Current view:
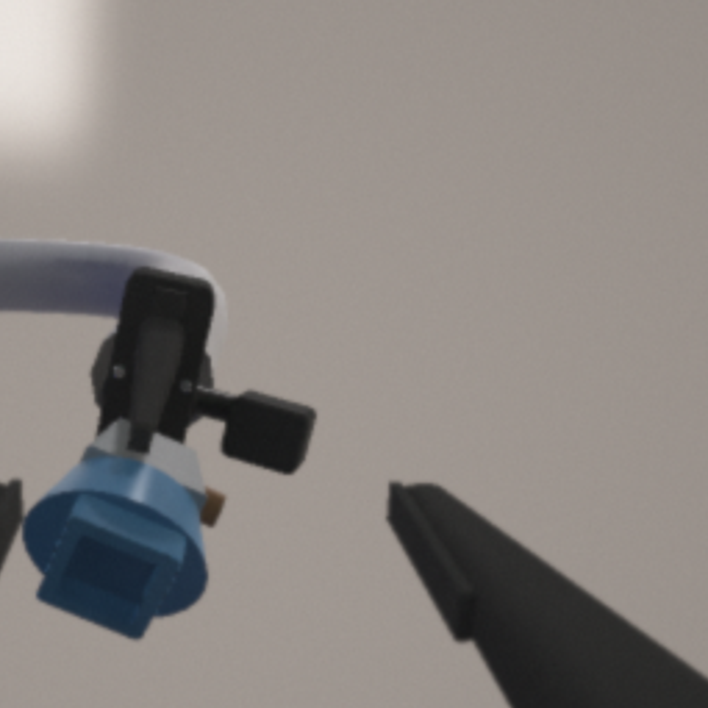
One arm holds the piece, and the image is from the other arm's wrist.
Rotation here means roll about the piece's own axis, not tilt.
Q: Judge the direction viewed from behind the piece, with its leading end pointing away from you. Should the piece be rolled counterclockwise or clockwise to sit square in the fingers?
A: clockwise

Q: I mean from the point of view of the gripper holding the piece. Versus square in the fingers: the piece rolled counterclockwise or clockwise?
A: counterclockwise

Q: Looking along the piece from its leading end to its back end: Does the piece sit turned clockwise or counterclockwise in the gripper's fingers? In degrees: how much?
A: clockwise, 12°
